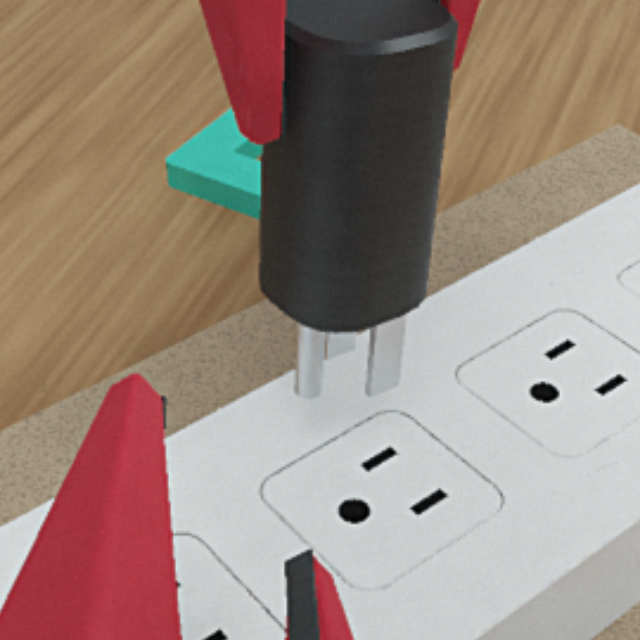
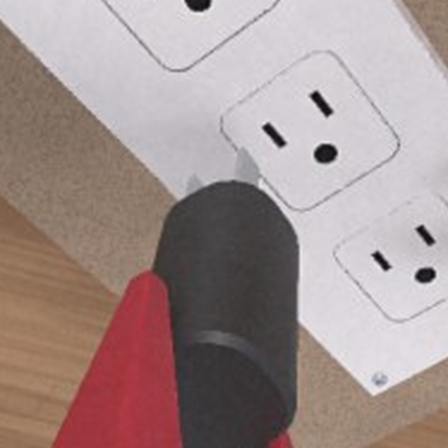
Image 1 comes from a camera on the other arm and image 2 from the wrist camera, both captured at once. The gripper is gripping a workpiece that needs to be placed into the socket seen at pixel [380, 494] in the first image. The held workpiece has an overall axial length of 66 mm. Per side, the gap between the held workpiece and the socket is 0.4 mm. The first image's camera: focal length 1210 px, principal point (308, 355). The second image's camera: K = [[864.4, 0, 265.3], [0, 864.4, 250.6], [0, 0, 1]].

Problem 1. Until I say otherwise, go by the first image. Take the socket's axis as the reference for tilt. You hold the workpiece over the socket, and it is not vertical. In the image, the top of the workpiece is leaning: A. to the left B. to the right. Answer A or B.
B
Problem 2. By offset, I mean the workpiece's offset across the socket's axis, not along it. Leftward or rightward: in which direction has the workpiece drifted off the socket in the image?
Leftward
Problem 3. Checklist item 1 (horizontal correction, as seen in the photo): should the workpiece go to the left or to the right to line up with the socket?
Right
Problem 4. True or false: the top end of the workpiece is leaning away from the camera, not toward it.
True
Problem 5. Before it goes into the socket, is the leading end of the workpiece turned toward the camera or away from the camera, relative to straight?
toward
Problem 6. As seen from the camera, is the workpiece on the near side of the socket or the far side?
far
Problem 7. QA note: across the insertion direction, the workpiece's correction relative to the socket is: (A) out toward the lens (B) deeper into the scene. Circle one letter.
A
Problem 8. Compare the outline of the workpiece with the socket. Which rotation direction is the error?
Clockwise
